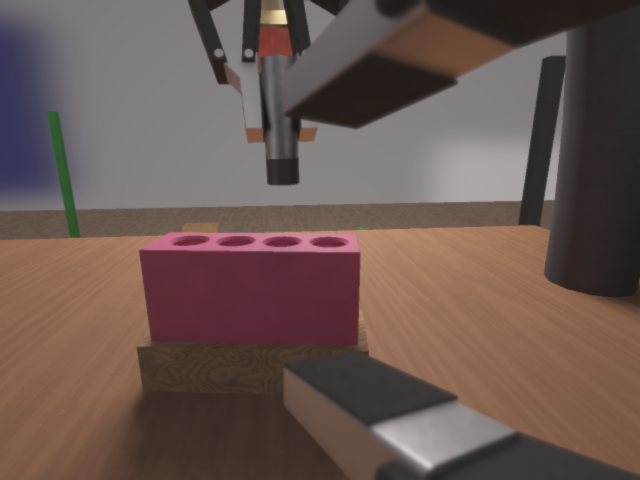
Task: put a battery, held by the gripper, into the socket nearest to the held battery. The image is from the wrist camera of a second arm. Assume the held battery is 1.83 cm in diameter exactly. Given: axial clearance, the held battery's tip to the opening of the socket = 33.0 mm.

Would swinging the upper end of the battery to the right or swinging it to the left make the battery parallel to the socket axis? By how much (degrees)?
1° right
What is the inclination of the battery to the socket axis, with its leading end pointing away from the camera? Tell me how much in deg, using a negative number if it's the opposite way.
0
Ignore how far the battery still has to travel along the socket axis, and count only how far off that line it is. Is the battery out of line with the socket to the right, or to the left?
right
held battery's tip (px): (283,183)
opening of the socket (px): (282,241)
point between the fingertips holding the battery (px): (281,135)
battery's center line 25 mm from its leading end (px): (281,138)
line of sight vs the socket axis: 74°
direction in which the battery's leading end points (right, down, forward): [0.02, 0.96, 0.26]
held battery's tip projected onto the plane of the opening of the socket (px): (284,240)
